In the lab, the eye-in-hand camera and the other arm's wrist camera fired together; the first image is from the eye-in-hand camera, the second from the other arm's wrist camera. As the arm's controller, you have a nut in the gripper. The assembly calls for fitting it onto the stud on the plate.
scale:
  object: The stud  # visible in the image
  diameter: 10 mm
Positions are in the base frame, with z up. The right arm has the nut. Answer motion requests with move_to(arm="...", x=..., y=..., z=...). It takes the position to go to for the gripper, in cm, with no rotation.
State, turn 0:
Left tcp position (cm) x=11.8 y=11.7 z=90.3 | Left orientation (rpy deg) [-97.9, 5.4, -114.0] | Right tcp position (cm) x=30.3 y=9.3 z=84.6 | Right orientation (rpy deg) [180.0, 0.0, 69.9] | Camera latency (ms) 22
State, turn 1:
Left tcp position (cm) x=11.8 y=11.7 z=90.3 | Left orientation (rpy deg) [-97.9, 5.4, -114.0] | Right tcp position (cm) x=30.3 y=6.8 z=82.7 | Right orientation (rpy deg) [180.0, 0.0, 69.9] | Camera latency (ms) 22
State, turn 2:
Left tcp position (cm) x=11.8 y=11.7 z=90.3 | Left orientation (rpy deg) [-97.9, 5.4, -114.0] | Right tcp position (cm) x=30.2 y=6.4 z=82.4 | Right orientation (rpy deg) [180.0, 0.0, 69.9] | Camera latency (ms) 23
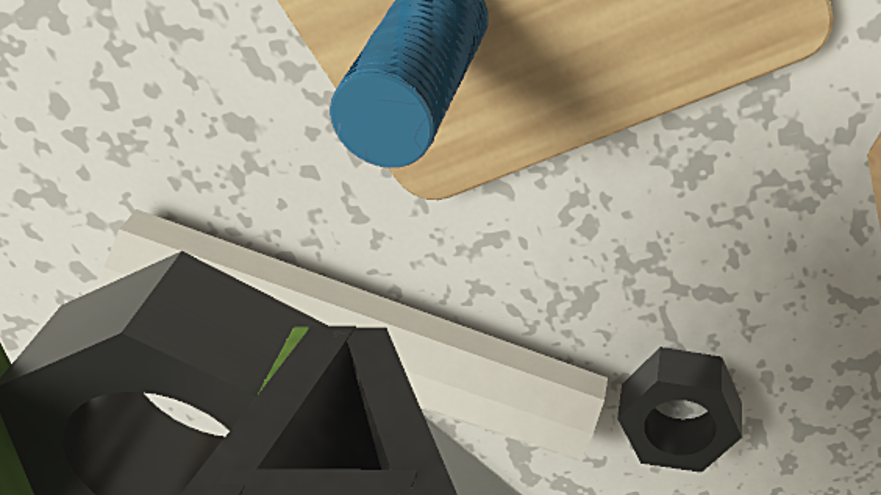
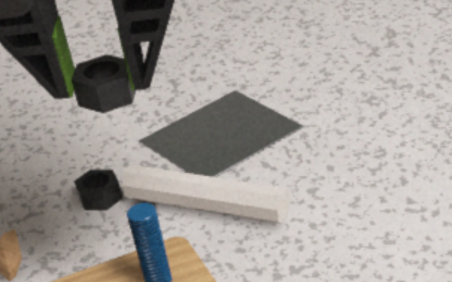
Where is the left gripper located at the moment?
x=11.8 y=11.7 z=90.3
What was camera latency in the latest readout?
23 ms
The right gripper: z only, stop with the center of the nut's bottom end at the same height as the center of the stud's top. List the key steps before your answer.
Now at x=30.2 y=6.4 z=82.4
Move by x=0.0 y=0.0 z=-4.3
x: 30.2 + 0.0 = 30.2
y: 6.4 + 0.0 = 6.4
z: 82.4 - 4.3 = 78.1
So: move_to(arm="right", x=30.2, y=6.4, z=78.1)
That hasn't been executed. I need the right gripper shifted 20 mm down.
move_to(arm="right", x=30.2, y=6.4, z=80.4)
